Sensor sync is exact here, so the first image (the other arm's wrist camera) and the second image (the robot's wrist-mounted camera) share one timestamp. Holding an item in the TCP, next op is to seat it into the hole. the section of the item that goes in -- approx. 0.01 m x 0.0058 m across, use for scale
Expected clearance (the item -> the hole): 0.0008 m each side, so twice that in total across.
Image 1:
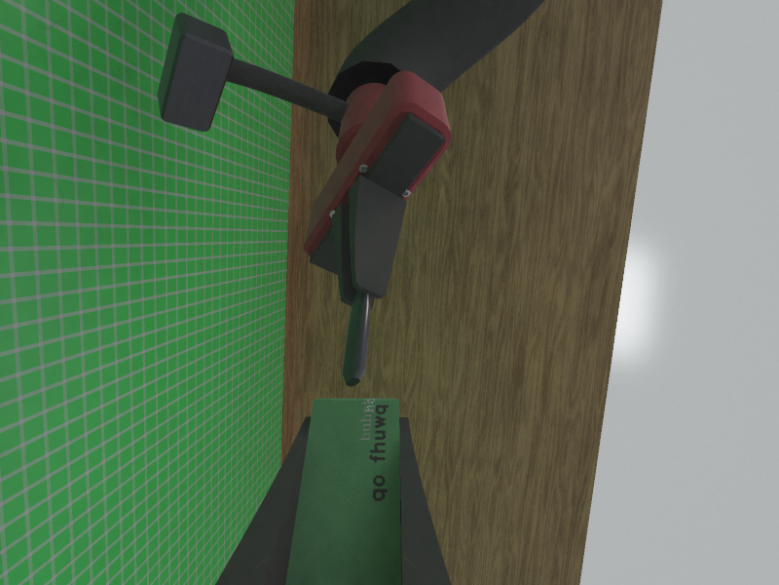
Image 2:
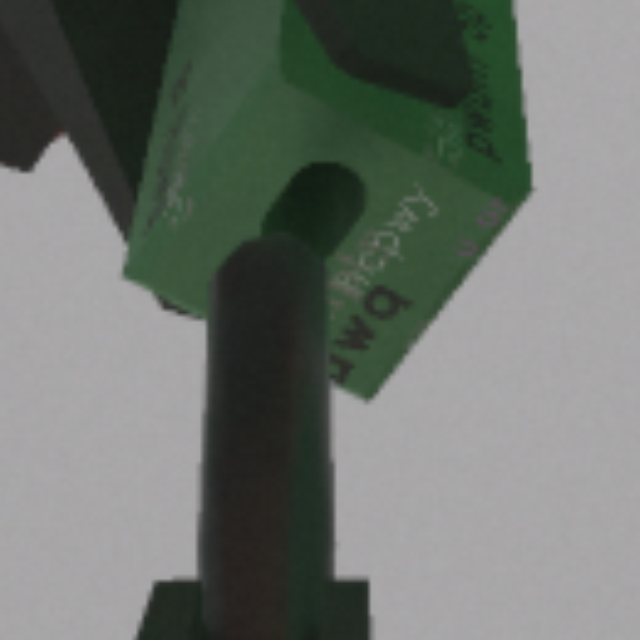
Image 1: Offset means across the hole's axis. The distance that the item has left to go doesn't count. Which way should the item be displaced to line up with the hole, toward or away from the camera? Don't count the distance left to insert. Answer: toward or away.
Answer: away
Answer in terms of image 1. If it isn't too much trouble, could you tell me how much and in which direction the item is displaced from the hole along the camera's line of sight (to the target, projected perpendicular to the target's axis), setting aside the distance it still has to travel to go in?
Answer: 4 mm toward the camera
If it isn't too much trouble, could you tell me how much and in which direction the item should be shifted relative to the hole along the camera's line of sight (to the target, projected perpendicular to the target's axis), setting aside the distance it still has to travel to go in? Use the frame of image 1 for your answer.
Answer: 4 mm away from the camera
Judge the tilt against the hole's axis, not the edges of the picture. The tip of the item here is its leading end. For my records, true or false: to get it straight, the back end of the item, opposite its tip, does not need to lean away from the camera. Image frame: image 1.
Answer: True
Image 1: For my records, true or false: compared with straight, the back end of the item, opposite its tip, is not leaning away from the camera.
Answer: False
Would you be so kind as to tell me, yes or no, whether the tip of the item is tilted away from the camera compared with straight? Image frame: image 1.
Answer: No
